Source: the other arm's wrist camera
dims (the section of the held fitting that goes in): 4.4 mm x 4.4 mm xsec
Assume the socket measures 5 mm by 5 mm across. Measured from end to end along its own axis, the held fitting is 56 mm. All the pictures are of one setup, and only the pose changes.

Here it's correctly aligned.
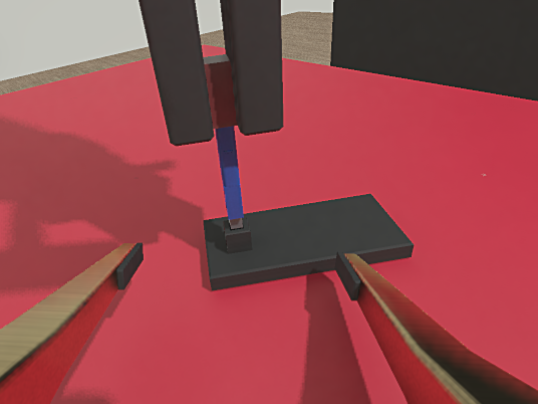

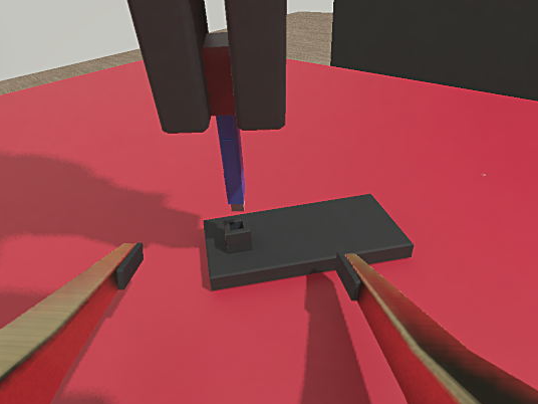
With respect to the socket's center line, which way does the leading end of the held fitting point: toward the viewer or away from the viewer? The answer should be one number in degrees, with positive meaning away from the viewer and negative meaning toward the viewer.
+10

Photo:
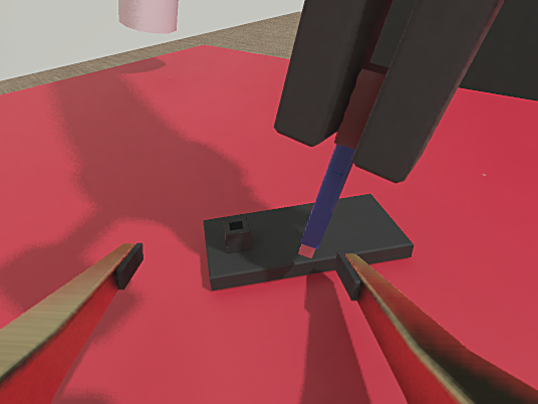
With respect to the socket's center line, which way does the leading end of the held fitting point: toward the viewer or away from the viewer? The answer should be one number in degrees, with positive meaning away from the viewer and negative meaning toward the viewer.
+1

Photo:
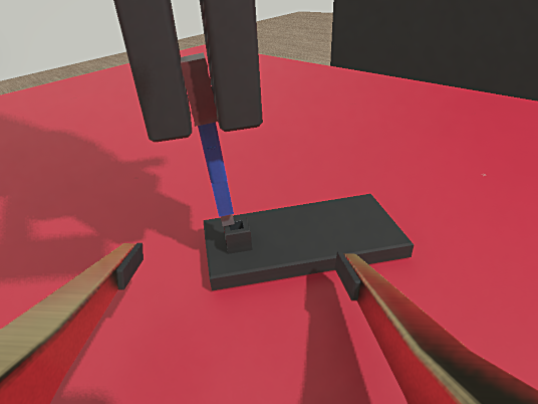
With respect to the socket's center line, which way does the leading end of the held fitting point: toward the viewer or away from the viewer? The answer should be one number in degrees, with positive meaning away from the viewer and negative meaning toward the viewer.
-2

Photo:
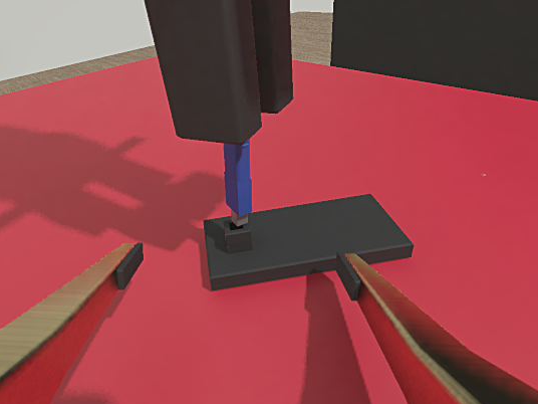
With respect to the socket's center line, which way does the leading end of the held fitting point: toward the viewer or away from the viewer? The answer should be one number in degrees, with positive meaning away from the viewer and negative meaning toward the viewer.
0
